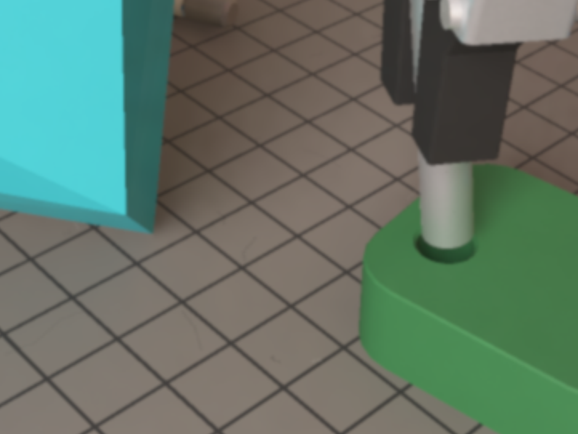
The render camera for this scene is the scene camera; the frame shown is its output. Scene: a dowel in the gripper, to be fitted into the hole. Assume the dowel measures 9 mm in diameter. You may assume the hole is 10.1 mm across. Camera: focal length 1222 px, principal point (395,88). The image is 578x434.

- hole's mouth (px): (445,242)
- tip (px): (447,232)
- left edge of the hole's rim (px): (416,238)
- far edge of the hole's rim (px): (447,223)
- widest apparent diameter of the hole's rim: 58 px
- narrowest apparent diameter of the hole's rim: 37 px
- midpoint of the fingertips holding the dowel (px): (436,116)
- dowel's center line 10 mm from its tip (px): (446,184)
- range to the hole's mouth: 21.4 cm
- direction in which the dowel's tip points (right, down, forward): [0.05, 0.86, 0.51]
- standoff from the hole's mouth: 2.2 mm
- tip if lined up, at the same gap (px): (446,232)
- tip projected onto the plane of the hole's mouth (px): (446,241)
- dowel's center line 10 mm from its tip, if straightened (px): (452,186)
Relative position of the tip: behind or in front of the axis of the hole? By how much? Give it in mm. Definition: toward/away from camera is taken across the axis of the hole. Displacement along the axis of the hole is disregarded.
behind, 0.1 mm
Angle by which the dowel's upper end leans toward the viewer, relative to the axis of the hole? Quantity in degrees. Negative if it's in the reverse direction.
-1.7
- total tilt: 6.8°
